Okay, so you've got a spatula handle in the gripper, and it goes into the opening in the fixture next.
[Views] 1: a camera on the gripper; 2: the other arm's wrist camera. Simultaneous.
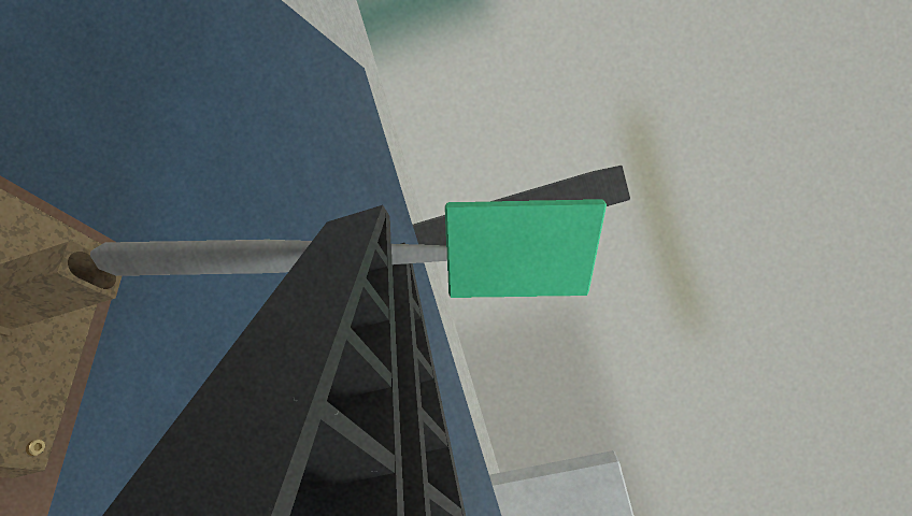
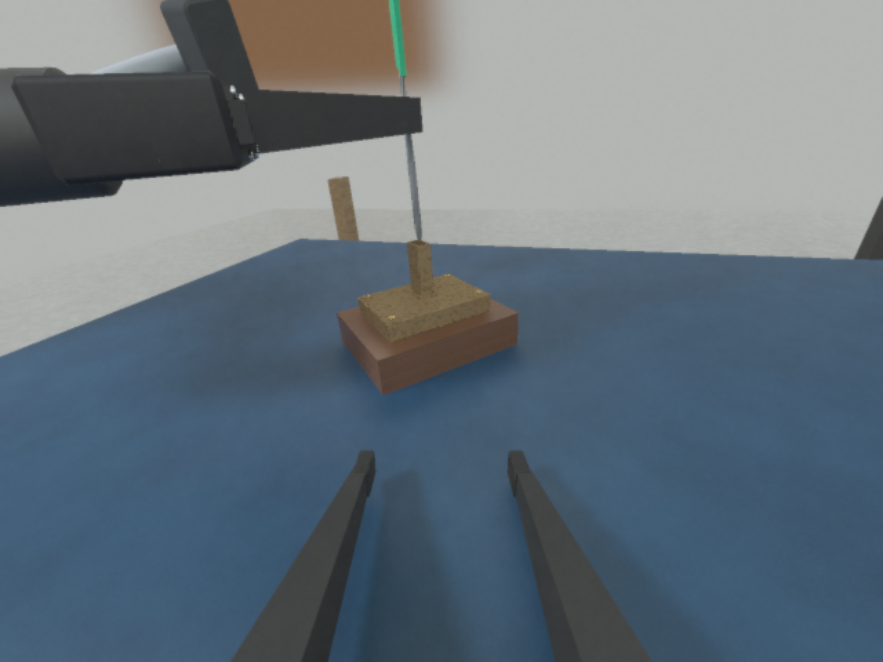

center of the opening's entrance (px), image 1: (93, 270)
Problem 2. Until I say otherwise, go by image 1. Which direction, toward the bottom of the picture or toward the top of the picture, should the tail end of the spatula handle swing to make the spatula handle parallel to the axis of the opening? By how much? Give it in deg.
up, 16°
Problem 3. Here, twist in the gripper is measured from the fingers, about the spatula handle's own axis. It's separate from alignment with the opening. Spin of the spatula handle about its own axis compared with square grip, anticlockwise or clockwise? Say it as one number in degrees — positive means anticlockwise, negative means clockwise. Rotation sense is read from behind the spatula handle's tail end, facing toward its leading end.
-12
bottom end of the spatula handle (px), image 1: (97, 259)
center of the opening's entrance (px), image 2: (418, 242)
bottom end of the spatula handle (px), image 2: (419, 237)
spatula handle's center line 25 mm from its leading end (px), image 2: (415, 203)
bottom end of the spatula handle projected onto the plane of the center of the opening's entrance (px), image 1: (89, 262)
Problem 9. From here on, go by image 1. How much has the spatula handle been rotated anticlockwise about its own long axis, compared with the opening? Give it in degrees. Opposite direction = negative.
-21
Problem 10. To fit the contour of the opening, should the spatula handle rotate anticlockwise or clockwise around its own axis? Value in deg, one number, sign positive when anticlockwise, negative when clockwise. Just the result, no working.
21
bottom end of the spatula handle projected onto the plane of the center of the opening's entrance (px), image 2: (419, 241)
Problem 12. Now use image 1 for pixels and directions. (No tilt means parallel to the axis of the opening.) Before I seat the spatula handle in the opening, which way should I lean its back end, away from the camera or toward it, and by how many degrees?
Toward the camera, by 5 degrees.
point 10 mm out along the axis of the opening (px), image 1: (123, 261)
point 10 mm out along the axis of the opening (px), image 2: (417, 227)
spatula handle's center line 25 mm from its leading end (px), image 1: (188, 258)
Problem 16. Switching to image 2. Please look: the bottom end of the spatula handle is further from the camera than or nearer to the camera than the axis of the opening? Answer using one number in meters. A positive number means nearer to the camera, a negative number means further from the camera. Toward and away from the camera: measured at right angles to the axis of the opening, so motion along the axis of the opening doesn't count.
-0.0023
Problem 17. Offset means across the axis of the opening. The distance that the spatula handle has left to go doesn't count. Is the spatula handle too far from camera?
Yes
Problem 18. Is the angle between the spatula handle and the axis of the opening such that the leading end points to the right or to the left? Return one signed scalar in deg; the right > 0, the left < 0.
1
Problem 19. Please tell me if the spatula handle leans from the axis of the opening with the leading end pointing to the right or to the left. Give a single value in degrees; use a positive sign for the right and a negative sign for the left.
1
